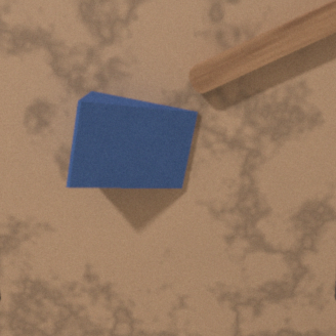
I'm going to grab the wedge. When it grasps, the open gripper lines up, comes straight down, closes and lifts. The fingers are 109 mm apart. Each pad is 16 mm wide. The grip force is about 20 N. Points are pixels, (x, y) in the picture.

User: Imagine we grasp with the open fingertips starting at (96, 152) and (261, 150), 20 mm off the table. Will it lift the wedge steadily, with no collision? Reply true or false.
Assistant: false
